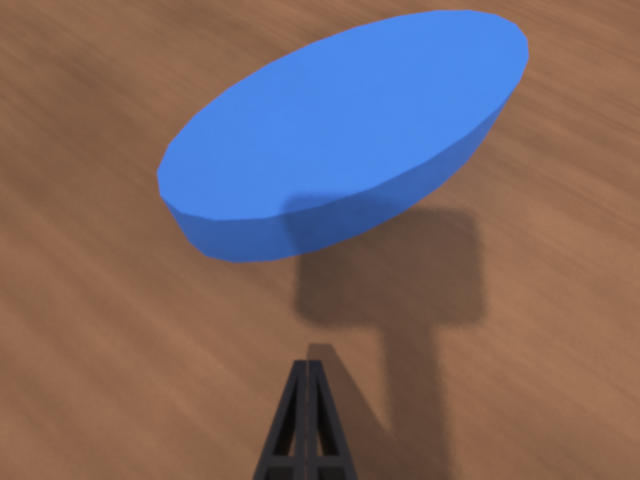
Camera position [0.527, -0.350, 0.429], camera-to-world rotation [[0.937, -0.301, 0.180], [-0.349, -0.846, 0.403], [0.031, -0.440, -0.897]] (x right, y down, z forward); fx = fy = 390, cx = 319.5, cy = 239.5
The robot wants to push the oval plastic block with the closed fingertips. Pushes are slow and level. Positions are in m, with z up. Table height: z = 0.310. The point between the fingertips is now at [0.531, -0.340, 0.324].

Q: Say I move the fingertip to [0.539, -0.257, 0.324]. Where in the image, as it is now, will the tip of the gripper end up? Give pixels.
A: [246, 133]

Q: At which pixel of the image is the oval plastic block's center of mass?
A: [358, 128]

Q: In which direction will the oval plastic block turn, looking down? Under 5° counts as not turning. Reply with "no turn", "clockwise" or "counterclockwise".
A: clockwise

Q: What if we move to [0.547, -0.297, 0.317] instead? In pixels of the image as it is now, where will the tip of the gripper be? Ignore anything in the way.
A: [308, 234]
